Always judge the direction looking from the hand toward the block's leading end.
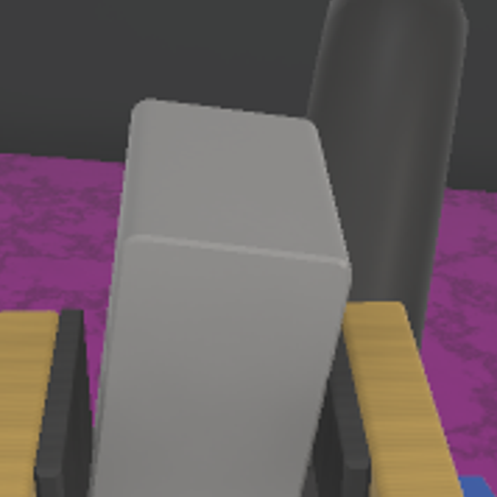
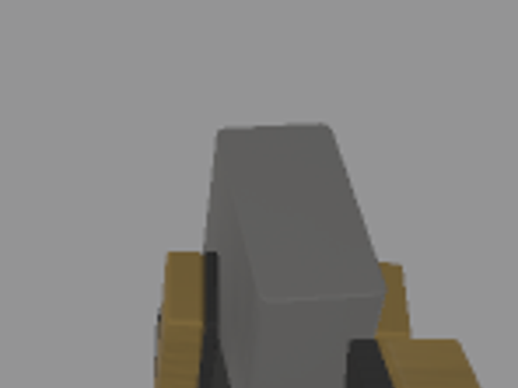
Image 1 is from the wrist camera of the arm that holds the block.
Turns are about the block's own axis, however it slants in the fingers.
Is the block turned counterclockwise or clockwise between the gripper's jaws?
Clockwise

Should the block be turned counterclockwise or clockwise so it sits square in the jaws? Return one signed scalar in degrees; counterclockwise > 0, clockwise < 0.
9
